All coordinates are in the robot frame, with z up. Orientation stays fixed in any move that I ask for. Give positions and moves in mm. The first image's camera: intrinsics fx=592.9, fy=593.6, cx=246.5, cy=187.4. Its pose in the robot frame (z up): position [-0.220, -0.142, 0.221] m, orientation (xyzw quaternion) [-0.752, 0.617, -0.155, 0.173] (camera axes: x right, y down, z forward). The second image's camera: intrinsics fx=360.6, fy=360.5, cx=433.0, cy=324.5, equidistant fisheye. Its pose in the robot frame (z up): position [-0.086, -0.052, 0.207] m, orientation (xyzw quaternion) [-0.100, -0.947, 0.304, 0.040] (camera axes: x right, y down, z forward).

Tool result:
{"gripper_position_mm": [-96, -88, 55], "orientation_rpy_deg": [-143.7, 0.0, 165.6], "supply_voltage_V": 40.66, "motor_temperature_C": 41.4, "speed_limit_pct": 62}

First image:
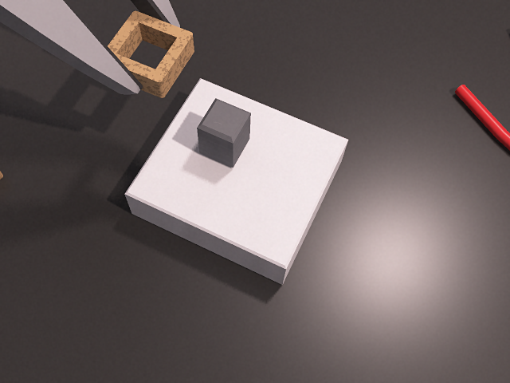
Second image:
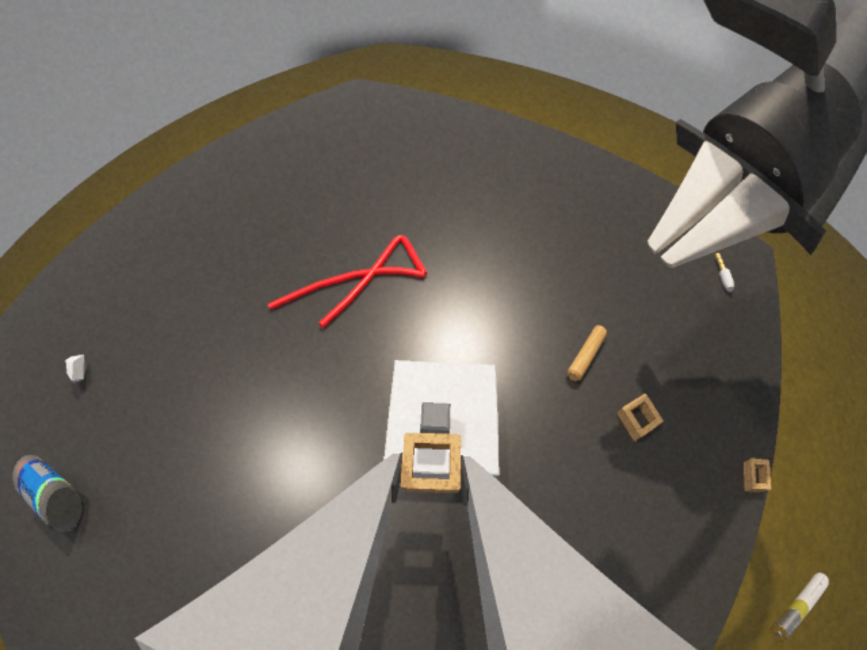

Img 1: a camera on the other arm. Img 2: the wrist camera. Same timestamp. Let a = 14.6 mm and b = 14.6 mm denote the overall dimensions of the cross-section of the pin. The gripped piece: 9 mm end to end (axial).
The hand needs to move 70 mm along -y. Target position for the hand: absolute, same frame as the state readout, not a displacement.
[-96, -158, 55]
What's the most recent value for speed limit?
62%
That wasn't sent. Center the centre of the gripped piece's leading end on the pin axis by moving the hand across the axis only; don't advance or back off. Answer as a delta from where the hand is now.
[-8, -28, 0]
